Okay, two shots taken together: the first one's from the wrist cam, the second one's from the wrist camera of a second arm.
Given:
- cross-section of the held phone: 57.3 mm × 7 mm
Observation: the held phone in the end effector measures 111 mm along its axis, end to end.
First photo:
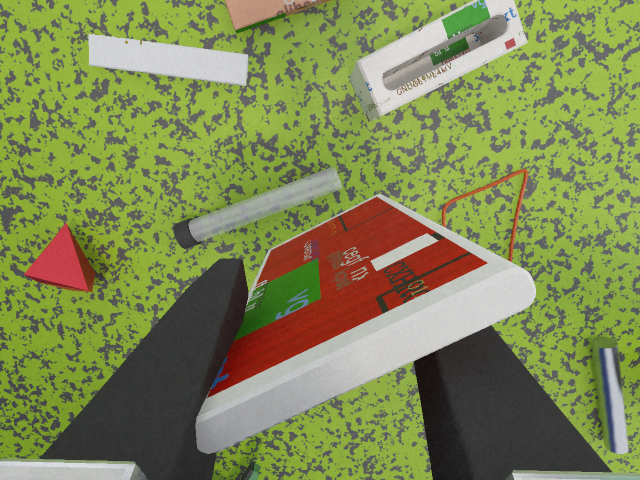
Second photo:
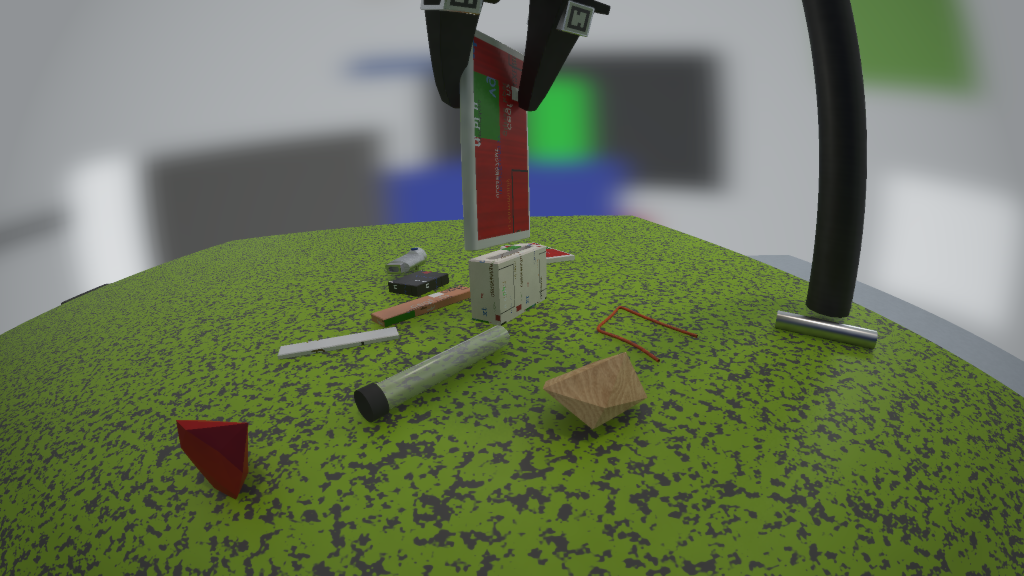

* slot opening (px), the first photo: (444, 52)
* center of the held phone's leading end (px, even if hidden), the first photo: (326, 228)
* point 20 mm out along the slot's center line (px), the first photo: (460, 40)
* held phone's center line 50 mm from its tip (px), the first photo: (332, 259)
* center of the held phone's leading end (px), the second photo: (500, 243)
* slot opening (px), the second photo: (511, 251)
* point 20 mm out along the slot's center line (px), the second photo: (510, 226)
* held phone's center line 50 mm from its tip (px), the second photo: (498, 149)
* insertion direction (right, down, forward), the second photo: [0.03, 0.96, 0.28]
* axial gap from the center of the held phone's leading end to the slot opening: 2.25 cm
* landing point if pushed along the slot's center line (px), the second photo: (502, 284)
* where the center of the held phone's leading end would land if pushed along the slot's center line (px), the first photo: (325, 219)
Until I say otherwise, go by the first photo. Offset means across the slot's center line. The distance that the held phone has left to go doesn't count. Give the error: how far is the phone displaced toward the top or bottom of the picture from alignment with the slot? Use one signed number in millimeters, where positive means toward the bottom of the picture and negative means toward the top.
+75.8 mm
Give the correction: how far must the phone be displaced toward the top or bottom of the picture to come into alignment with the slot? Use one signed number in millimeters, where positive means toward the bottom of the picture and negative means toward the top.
-75.8 mm
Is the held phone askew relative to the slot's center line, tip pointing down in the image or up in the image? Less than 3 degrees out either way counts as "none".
none
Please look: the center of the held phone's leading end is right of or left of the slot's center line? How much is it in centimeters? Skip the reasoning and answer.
left, 5.28 cm
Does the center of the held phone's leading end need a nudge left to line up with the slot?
no
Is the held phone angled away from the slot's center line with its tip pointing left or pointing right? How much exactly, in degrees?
left, 1.5 degrees
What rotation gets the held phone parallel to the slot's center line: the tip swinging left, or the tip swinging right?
right
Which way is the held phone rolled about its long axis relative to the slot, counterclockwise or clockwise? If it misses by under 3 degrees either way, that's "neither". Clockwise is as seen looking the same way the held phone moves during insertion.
neither
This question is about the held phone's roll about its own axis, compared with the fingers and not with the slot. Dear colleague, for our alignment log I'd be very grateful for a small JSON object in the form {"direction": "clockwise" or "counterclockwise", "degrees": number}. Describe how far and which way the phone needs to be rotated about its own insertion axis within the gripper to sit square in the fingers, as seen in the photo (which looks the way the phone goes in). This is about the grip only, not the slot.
{"direction": "clockwise", "degrees": 27.7}
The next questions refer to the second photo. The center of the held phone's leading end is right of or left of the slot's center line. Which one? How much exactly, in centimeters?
left, 0.65 cm
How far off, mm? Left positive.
6.5 mm
